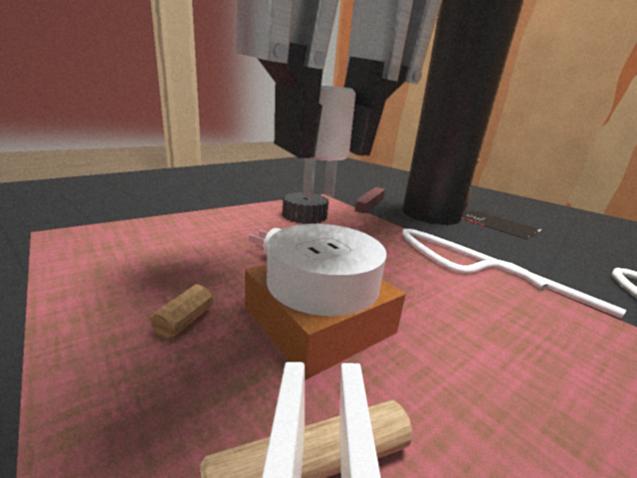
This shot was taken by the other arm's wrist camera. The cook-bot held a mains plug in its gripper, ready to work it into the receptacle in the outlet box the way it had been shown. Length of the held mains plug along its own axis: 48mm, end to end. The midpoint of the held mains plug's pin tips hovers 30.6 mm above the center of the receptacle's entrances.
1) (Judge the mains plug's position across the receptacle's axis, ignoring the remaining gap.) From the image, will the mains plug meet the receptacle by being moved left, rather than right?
No

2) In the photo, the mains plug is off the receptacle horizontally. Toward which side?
The left side

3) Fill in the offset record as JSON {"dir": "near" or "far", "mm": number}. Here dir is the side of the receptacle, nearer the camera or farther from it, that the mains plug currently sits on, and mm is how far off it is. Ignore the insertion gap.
{"dir": "near", "mm": 8.2}

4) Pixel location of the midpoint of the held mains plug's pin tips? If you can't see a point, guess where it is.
(318, 196)

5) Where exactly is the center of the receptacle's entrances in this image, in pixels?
(323, 248)

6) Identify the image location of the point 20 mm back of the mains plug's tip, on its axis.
(321, 153)

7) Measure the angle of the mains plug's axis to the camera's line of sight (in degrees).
74.9

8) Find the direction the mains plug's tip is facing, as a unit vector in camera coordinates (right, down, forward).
[-0.07, 0.92, 0.38]

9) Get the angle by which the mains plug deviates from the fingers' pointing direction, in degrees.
8.1

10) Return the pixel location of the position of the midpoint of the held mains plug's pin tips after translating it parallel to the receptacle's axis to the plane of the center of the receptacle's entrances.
(313, 253)
